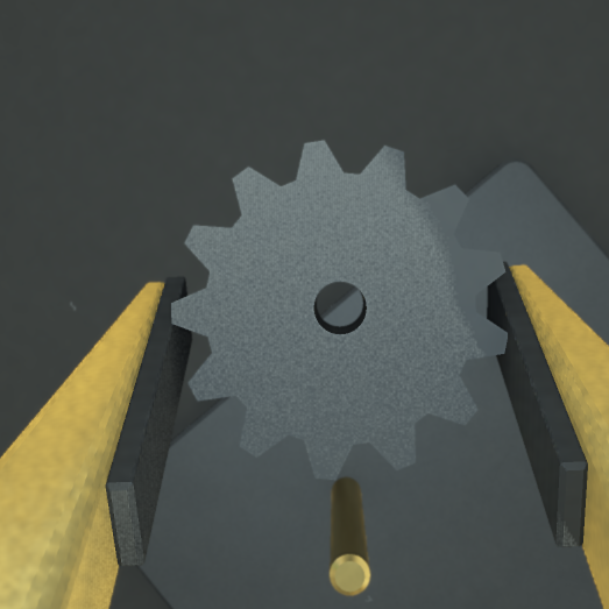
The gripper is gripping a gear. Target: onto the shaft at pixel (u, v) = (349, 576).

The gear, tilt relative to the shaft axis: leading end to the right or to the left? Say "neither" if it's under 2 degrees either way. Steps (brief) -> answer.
Leading end at (339, 302)
10 mm back along its center line: (340, 306)
If it were straight, that would be at (340, 306)
The difference has a component of 0.0 px to the right
At about 8.72 px/mm, that's 0.0 / 8.72 = 0.0 mm
Its back end leans asin(0.0 / 10) = 0° that way
Answer: neither

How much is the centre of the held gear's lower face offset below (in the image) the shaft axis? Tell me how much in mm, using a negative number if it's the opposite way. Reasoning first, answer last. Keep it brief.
Leading end at (339, 302), shaft at (349, 576)
Gap along the axis ≈ 11.7 mm
Pushed straight on, it lands at (339, 299)
Its miss has a component of 276.8 px toward the top of the picture
Scale that way ≈ 7.52 px/mm
Offset = 276.8 / 7.52 = 36.8 mm
Answer: -36.8

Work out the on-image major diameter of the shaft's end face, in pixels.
31

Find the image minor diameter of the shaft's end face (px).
30

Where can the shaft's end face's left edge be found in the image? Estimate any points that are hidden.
(334, 576)

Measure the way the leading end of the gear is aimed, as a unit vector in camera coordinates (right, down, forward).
[0.01, 0.07, 1.00]

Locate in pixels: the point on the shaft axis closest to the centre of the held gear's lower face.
(351, 605)
